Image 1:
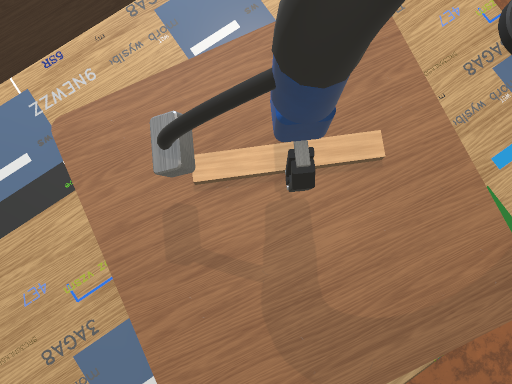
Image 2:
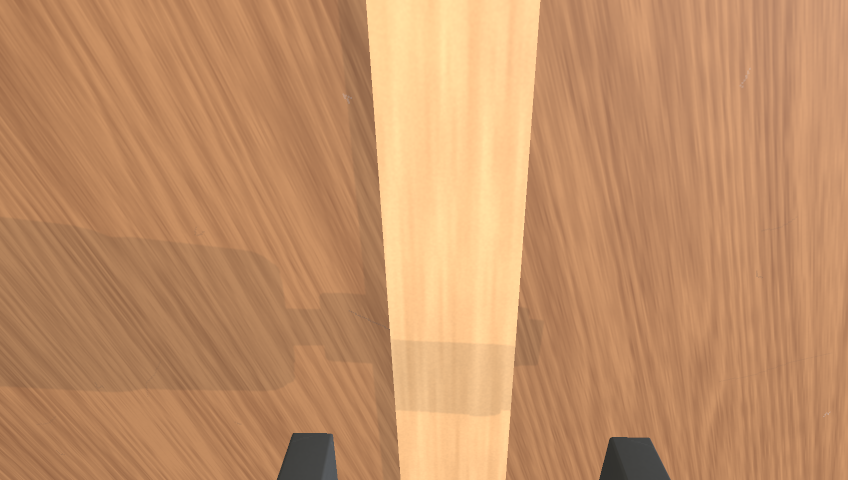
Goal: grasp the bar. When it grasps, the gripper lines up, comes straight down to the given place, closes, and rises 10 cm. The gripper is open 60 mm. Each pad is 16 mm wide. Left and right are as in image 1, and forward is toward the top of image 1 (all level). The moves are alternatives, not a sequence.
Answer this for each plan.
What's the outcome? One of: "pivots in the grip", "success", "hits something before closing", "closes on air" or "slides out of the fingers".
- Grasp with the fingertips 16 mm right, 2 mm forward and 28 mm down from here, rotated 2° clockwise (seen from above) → success
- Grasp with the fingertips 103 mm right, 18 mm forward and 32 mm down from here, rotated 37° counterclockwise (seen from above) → slides out of the fingers
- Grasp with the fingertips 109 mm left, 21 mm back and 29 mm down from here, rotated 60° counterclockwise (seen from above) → hits something before closing
